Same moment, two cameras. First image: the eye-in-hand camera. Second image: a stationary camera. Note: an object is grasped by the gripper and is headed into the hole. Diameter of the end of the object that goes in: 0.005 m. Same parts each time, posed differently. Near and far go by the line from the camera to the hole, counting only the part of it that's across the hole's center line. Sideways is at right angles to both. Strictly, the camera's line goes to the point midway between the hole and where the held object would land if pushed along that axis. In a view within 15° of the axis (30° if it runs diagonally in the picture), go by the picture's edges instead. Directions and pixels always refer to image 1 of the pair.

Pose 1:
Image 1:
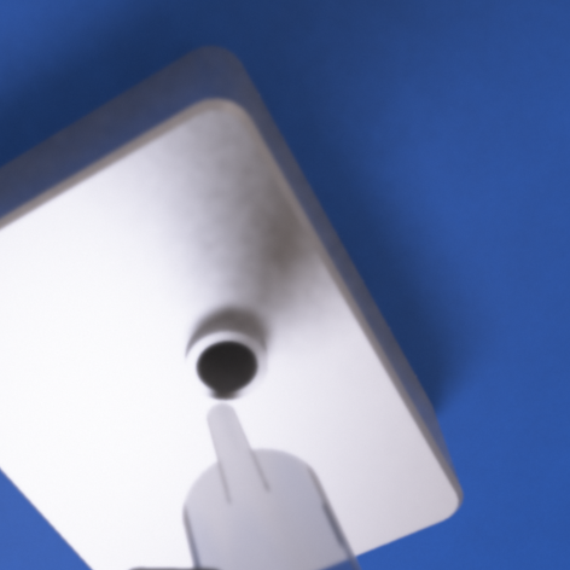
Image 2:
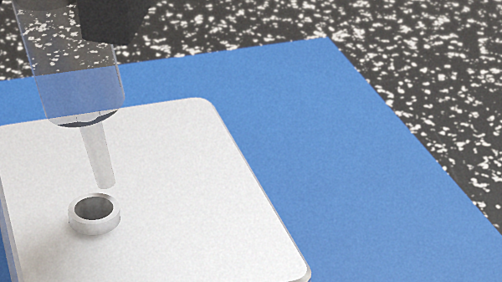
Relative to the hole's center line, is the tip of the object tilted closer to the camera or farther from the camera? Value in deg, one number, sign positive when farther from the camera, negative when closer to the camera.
5
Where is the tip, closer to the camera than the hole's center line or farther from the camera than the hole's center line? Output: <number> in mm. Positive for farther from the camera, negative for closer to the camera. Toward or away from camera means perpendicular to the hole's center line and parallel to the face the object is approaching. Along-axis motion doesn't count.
6.3
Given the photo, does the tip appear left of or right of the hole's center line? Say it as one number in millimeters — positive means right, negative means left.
-1.2
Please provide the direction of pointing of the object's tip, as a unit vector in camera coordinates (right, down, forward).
[-0.13, -0.50, 0.86]

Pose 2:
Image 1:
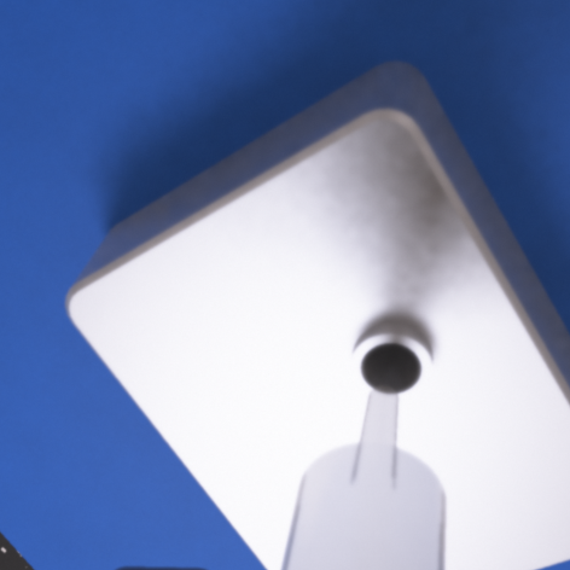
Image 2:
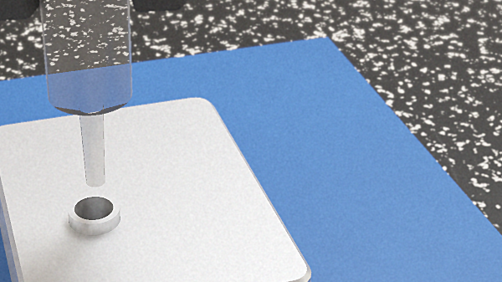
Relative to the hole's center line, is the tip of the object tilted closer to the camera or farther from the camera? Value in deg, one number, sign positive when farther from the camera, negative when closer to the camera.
0
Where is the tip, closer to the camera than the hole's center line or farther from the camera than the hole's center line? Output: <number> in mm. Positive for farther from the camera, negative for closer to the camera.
0.5
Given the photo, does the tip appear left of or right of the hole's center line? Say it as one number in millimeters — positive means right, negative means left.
-0.5
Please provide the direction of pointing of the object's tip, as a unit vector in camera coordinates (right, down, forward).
[0.24, -0.55, 0.80]

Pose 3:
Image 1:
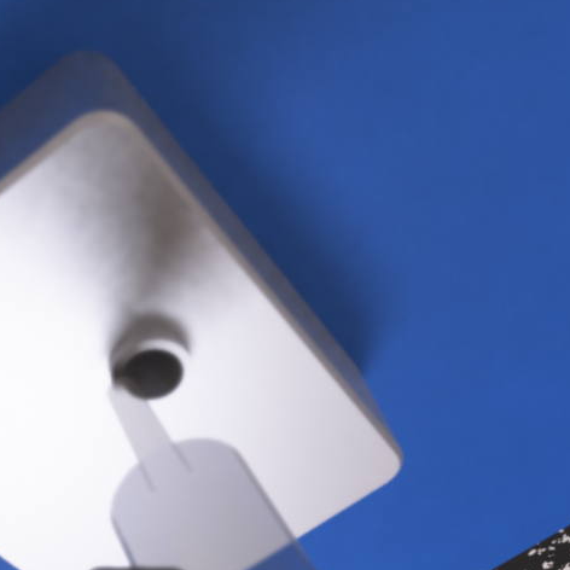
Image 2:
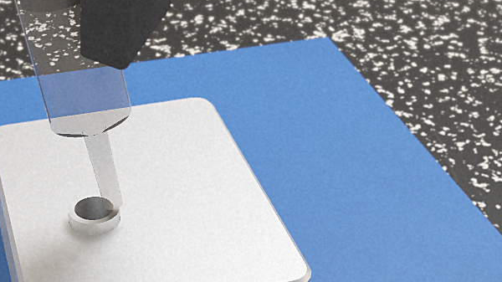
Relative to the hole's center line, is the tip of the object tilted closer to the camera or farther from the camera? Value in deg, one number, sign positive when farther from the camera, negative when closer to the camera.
-2
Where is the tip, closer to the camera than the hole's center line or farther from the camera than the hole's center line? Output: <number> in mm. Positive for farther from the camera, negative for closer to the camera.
0.1
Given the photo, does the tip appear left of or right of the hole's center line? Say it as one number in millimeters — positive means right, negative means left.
-4.4
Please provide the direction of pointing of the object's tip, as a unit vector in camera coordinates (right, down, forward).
[-0.35, -0.58, 0.74]

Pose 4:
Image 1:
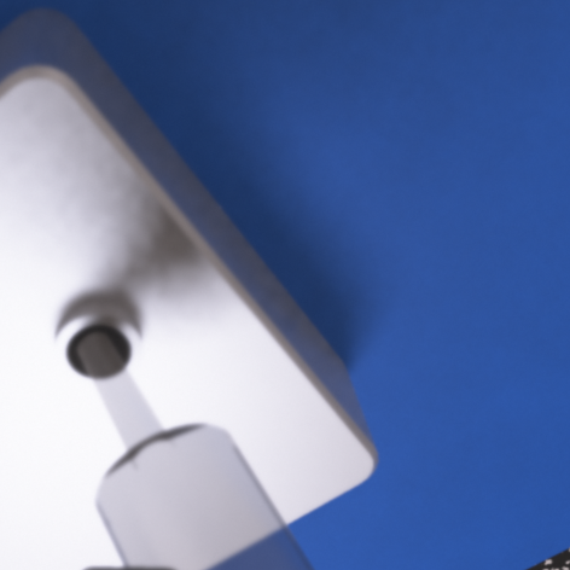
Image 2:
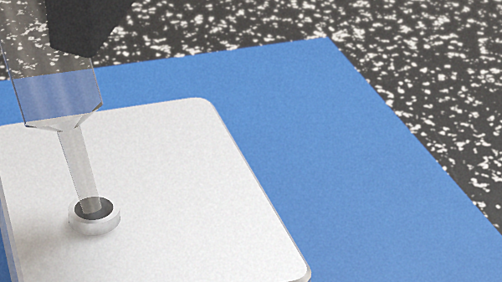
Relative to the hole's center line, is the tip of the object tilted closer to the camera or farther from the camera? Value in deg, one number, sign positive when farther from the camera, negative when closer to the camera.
-13
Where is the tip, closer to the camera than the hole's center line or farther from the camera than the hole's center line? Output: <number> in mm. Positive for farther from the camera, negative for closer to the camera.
-1.8
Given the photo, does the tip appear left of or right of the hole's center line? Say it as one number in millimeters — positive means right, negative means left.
-0.6
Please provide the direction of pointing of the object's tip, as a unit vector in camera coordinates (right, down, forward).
[-0.42, -0.71, 0.57]

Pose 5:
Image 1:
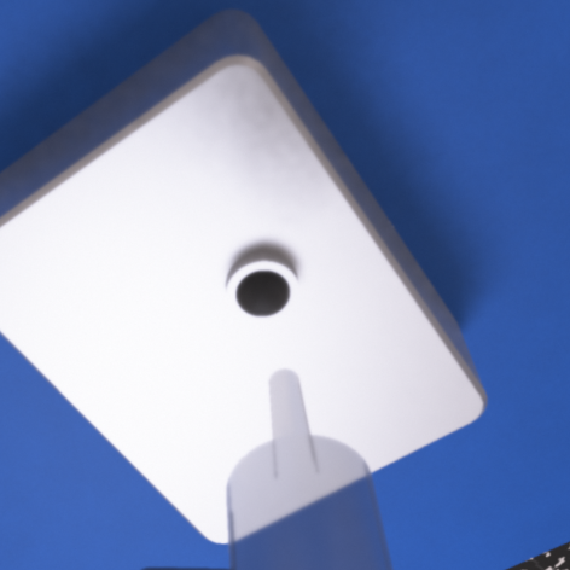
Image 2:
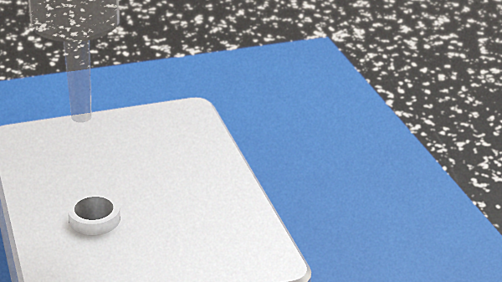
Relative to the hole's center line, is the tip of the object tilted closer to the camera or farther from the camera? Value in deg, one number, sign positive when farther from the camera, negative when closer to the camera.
0
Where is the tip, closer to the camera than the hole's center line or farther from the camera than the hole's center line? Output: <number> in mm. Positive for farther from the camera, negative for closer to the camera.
-0.2
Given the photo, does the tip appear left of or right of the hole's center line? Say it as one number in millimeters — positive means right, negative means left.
1.3
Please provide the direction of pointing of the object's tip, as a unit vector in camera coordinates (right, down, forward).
[0.01, -0.61, 0.79]

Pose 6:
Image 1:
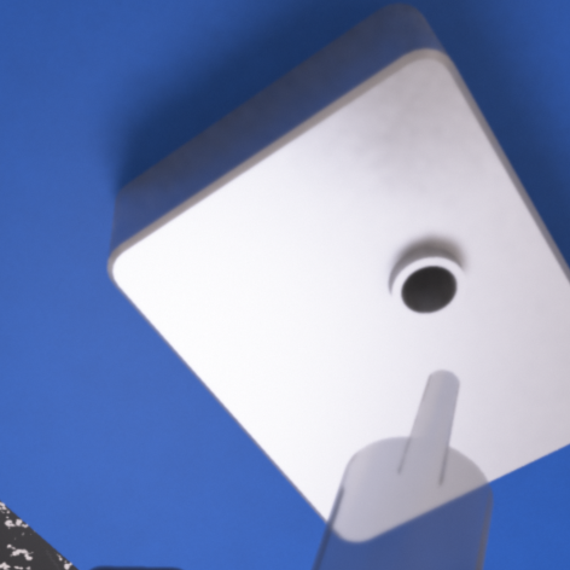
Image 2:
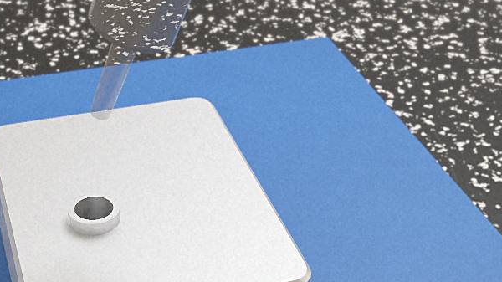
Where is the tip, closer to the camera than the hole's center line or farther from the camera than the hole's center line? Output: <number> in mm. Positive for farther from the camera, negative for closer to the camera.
-2.4
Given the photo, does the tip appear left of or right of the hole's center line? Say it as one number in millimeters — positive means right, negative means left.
-2.4
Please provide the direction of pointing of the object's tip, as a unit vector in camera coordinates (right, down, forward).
[0.34, -0.60, 0.72]
